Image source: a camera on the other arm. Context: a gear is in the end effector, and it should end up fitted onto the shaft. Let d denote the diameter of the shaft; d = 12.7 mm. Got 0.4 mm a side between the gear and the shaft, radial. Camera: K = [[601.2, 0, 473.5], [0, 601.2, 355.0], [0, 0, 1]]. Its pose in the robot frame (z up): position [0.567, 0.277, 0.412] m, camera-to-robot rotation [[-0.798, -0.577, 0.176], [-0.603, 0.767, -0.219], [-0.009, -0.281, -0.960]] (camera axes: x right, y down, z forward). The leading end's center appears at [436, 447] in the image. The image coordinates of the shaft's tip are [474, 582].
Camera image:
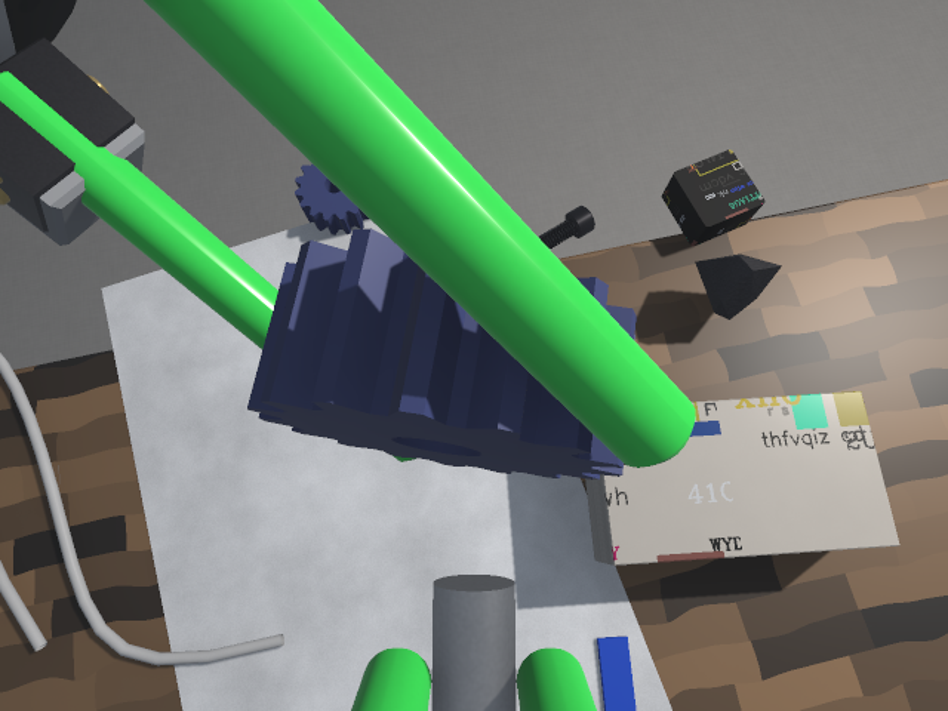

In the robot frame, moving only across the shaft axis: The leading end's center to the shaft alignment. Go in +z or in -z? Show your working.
Move right ≈ 5.7 mm, along [-0.79, -0.61, -0.04]
Move away from the camera ≈ 9.2 mm, along [0.10, -0.07, -0.99]
z: 5.7 × -0.04 + 9.2 × -0.99 = -9.3 mm
Answer: -z
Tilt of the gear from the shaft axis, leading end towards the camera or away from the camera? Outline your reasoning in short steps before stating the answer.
If it were straight, the gear would be seen about 91° from end-on
It's seen about 97° from end-on
Its rear end leans 97 - 91 = 6° away from the camera, so its leading end points towards the camera
Answer: towards
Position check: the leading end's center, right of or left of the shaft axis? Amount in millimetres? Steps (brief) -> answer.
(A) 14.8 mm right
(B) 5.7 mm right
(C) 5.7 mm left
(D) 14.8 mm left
Leading end at [436, 447], shaft at [474, 582]
Gap along the axis ≈ 20.6 mm
Pushed straight on, it lands at [435, 596]
Its miss has a component of 38.5 px left
Scale that way ≈ 6.78 px/mm
Offset = 38.5 / 6.78 = 5.7 mm
Answer: C
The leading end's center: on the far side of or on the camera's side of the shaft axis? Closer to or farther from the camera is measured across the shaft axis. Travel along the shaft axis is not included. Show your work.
Leading end at [436, 447], shaft at [474, 582]
Gap along the axis ≈ 20.6 mm
Pushed straight on, it lands at [435, 596]
Its miss has a component of 13.7 px towards the camera
Scale that way ≈ 1.49 px/mm
Offset = 13.7 / 1.49 = 9.2 mm
Answer: camera's side
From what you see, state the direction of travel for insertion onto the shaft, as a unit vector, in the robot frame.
[-0.60, 0.79, -0.12]
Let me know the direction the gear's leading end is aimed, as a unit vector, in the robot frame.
[-0.47, 0.88, -0.01]
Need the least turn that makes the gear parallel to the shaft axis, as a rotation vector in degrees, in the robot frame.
[-6, -3, 9]
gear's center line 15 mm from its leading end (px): [454, 349]
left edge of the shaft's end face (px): [433, 582]
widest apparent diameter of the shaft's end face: 82 px
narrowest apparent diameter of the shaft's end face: 17 px
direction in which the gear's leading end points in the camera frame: [-0.16, 0.95, -0.27]
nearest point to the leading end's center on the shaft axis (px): [474, 447]
